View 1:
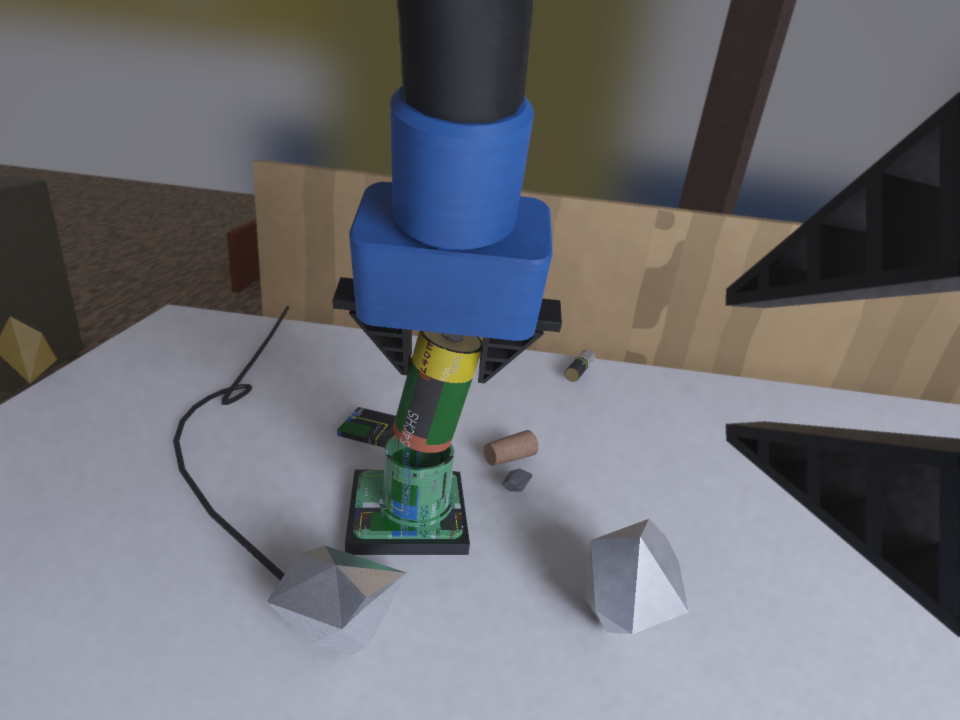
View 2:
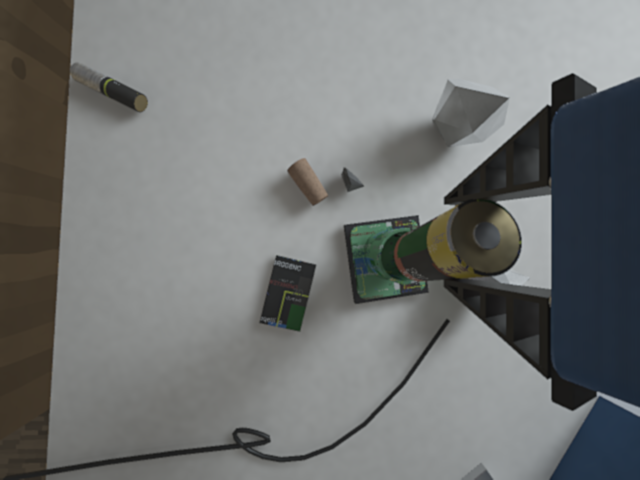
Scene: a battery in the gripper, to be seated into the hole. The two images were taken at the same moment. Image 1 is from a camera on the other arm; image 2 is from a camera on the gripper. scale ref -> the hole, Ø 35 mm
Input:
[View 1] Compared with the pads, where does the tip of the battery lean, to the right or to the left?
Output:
Left
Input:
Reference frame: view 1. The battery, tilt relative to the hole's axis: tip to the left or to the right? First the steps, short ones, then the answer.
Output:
Tip at x=422, y=433
50 mm back along its center line: x=446, y=355
If it were straight, that would be at x=428, y=351
The difference has a component of 18.1 px to the right
At about 1.97 px/mm, that's 18.1 / 1.97 = 9.2 mm
Its tail end leans asin(9.2 / 50) = 11° that way, so its tip points to the left
=> Left
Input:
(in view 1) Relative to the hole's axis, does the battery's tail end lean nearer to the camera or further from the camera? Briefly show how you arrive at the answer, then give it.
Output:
Tip at x=422, y=433
50 mm back along its center line: x=446, y=355
If it were straight, that would be at x=428, y=351
The difference has a component of 1.1 px nearer to the camera
At about 0.85 px/mm, that's 1.1 / 0.85 = 1.3 mm
Its tail end leans asin(1.3 / 50) = 1° that way, so its tip points further from the camera
=> Nearer
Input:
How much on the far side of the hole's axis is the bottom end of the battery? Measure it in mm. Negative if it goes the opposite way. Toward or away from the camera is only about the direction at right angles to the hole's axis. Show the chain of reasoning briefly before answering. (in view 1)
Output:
View 1: tip at x=422, y=433, hole at x=419, y=448
View 2: tip at x=419, y=255, hole at x=405, y=256
Let g be the gap along the axis, d the offset away from view 1's camera, and s the offset to the right in view 1
s ≈ 0.8 mm
In view 1 it looks 8.2 mm out along the axis: 0.82 g + 0.57 d = 8.2
In view 2 it looks 8.2 mm out along the axis: 0.37 g - 0.91 d - 0.2 s = 8.2
Solving: g = 12.8 mm, d = -4.0 mm
=> -4.0
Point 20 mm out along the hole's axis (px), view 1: x=422, y=418
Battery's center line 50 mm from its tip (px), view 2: x=468, y=241
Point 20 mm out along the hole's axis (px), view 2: x=417, y=258
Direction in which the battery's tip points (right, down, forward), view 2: [-0.10, 0.19, 0.98]
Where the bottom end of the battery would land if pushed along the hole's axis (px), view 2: x=410, y=254
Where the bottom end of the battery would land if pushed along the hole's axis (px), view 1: x=421, y=453
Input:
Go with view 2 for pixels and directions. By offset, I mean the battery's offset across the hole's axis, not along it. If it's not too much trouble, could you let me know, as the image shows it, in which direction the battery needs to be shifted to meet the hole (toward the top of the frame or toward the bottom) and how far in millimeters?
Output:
Toward the bottom of the frame, 1.6 mm
